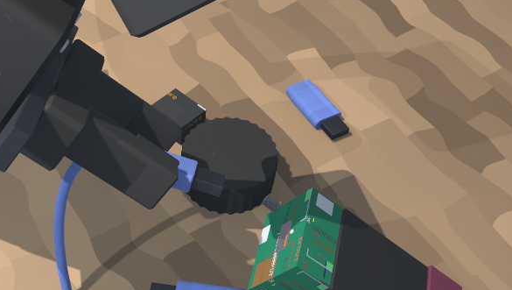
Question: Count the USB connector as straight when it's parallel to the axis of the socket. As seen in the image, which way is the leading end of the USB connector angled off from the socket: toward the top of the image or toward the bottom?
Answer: top

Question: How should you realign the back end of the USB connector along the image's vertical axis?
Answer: Tilt it up

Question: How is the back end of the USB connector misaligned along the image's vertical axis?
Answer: Tilted down

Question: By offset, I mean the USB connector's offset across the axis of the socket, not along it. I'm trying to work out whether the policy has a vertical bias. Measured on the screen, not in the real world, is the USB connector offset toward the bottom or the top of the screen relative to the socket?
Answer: Top

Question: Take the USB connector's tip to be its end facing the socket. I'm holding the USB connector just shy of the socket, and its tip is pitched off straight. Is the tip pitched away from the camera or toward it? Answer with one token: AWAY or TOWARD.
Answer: TOWARD
